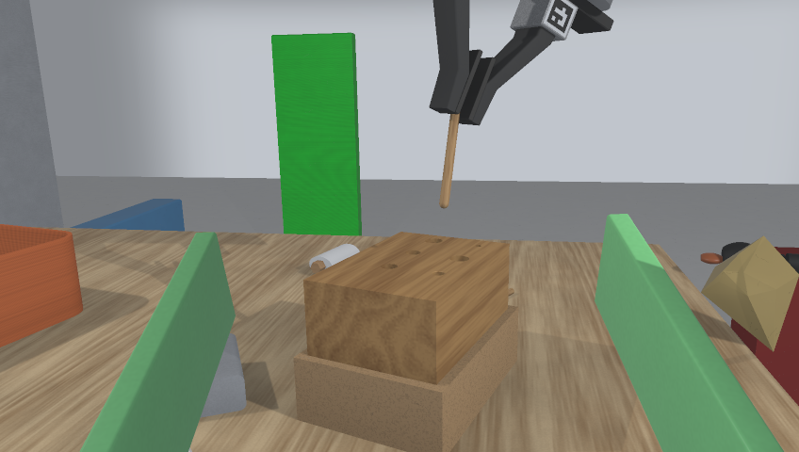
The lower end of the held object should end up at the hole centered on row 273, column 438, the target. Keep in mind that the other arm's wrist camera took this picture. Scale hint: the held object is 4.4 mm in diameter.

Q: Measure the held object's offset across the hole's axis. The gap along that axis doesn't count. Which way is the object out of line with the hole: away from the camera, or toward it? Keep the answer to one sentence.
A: It is out of line away from the camera.

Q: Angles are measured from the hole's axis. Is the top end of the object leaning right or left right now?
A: Right

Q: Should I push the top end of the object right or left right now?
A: Left

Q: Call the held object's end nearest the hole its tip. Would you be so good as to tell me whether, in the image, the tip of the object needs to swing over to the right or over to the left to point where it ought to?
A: It needs to swing 7° over to the right.

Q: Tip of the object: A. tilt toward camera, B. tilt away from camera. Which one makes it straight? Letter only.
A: B

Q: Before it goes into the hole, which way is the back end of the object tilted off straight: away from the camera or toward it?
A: The back end is tilted 25° away from the camera.

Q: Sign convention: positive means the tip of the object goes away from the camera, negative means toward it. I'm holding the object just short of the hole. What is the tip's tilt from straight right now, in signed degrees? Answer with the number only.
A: -25

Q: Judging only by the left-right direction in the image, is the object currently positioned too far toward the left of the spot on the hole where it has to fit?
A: No

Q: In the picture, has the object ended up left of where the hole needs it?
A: No

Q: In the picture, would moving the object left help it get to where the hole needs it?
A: Yes
